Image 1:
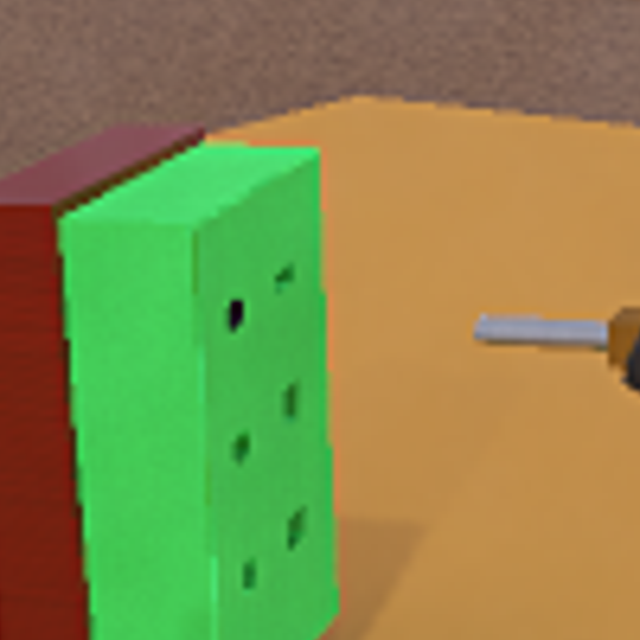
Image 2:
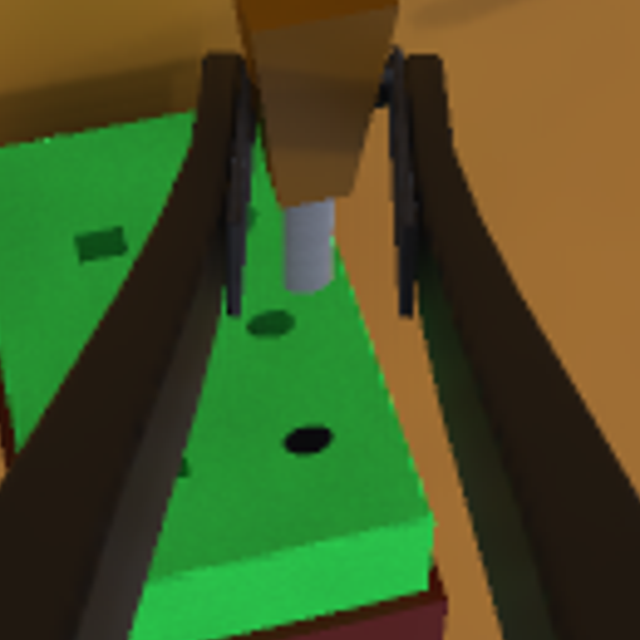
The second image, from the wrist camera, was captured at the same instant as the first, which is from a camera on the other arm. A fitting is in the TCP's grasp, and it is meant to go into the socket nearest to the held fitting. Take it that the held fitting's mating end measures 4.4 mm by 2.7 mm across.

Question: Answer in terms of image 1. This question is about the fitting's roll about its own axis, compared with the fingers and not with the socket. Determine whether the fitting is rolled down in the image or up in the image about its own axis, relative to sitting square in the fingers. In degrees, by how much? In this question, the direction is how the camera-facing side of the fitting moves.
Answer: Unclear from this view: somewhere between 0° and 30° down. A closer look or another angle would help.
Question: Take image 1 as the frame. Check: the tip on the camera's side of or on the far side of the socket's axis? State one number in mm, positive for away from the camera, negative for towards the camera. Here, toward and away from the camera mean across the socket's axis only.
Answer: 0.2
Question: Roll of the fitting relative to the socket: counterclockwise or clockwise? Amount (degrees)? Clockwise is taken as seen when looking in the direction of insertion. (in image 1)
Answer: Unclear from this view: somewhere between 12° clockwise and 19° counterclockwise. A closer look or another angle would help.
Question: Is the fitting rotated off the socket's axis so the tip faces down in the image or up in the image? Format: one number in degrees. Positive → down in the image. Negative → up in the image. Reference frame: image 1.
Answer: 0
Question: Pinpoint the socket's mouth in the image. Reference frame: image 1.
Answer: (235, 314)
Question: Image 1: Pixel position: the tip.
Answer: (480, 329)
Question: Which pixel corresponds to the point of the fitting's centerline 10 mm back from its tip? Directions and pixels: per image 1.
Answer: (579, 335)
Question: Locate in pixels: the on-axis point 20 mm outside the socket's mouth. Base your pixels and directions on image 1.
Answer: (421, 325)
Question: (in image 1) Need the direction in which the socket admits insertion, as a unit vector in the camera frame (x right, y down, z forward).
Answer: [-0.96, -0.06, 0.26]
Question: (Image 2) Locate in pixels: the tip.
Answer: (307, 281)
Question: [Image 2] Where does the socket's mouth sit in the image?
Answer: (308, 440)
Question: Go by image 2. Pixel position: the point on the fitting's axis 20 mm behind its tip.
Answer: (309, 130)
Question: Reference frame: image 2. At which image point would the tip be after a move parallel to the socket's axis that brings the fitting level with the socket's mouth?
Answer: (306, 439)
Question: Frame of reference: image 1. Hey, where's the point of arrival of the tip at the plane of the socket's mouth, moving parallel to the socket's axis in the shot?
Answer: (235, 315)
